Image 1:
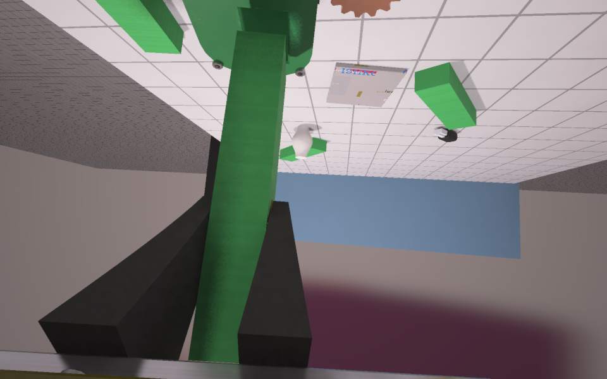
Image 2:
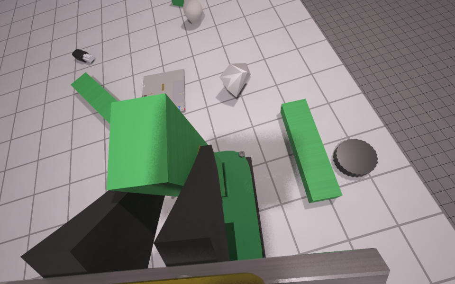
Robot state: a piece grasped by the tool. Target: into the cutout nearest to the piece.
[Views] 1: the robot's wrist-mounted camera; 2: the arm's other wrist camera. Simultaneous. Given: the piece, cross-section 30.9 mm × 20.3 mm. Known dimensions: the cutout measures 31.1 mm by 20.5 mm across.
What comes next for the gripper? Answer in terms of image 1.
It's lined up and straight, so guide it straight in.

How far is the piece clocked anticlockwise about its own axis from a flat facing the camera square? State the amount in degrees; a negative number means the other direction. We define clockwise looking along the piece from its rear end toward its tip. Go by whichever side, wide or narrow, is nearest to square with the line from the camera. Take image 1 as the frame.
9

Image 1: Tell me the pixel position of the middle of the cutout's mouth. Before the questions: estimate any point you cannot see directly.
(266, 38)

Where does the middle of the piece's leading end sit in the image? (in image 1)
(264, 58)

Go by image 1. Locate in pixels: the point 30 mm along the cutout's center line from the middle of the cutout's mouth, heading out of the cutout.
(260, 93)

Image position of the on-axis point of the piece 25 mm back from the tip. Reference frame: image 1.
(258, 105)

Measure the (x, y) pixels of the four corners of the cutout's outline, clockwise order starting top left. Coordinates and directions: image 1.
(239, 8), (287, 13), (287, 62), (249, 59)

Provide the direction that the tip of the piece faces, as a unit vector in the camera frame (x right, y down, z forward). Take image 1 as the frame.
[0.07, -0.97, 0.24]

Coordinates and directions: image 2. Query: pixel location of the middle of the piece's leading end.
(212, 179)

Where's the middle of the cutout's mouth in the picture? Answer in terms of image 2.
(214, 180)

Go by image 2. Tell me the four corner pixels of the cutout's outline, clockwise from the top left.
(202, 166), (223, 163), (227, 196), (205, 199)

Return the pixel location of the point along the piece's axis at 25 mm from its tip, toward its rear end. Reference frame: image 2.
(205, 176)

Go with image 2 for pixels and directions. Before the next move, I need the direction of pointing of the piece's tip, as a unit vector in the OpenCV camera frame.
[0.13, 0.28, 0.95]

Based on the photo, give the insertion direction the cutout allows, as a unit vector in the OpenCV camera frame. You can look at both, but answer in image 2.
[0.13, 0.27, 0.95]

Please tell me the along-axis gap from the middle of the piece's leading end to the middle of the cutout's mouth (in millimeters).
10.9

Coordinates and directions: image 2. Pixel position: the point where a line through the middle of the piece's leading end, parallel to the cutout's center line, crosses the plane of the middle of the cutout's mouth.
(214, 180)

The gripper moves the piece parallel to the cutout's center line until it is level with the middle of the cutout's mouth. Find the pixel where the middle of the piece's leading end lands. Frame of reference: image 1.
(266, 38)
